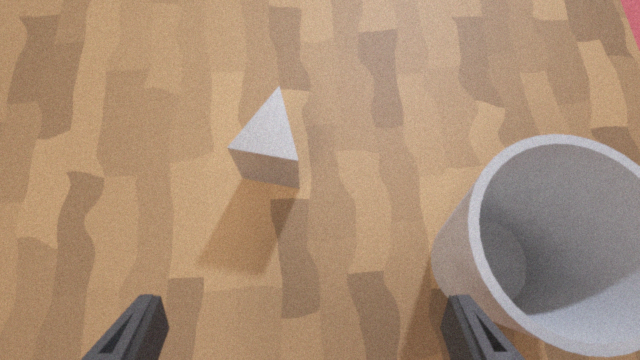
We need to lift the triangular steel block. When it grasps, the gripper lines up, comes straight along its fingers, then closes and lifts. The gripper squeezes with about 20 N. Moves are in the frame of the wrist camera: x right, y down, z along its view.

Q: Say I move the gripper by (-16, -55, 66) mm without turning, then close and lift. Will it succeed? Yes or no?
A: Yes

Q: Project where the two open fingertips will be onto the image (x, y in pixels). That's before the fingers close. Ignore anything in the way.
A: (188, 142) and (364, 144)

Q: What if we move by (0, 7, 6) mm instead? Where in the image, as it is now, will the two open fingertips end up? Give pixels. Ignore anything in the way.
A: (174, 329) and (437, 328)
